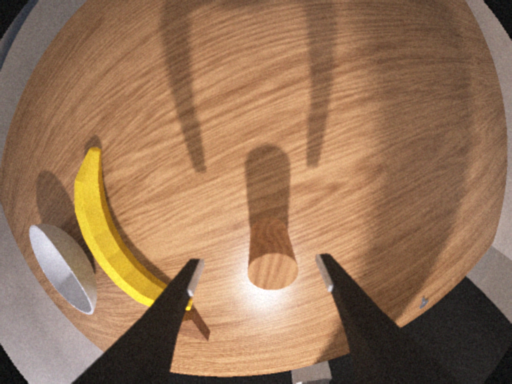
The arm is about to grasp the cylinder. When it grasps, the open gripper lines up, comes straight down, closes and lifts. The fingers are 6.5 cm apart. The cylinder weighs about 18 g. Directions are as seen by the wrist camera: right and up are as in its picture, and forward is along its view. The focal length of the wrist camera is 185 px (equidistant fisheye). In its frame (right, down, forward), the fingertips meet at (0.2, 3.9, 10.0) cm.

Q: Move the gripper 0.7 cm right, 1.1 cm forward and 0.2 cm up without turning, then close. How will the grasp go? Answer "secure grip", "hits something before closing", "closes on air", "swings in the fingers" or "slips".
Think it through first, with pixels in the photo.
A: Open fingertips: (220, 253) and (320, 247)
Their height above the table: 2.9 cm
Way in: clear.
The fingers overlap it by 1.6 cm from their tips.
Width at the pads: 2.8 cm
Once gripped, the pads press on it about 10° from head-on.
Weight: about 18 g
Center of mass: (270, 251), 0.4 cm horizontally from the middle of where it's gripped
The pads can hold that.
Answer: secure grip

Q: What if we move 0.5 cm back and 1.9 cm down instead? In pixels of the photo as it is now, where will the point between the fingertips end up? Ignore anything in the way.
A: (258, 293)

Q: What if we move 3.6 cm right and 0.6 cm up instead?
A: (320, 248)
